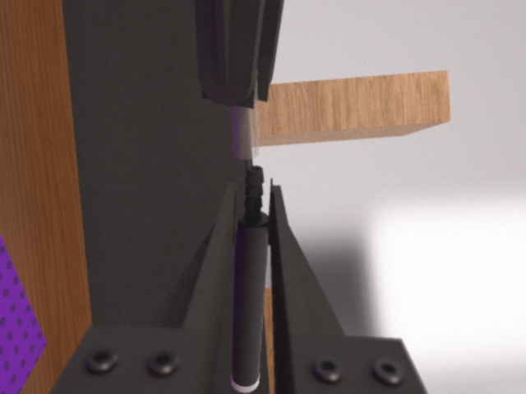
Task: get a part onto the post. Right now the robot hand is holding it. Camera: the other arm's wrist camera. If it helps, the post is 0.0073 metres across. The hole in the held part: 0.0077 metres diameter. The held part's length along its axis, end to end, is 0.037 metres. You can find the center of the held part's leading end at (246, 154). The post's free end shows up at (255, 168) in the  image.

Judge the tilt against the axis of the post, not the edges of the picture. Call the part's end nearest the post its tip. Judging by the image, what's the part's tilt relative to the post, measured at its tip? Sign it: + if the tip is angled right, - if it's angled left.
4°
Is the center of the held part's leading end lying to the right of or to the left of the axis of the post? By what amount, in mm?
Left, 4 mm
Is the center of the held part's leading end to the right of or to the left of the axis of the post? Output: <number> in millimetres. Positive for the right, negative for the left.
-4
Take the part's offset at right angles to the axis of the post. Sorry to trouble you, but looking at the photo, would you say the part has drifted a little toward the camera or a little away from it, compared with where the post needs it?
away
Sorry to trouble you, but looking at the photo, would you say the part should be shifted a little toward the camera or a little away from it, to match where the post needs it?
toward
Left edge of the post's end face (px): (247, 168)
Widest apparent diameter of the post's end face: 15 px
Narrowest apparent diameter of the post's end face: 7 px
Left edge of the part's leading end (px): (233, 154)
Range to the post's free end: 15.7 cm
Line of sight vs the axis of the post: 65 degrees
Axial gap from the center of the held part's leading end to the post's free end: 1 mm
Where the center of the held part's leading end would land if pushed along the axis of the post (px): (246, 157)
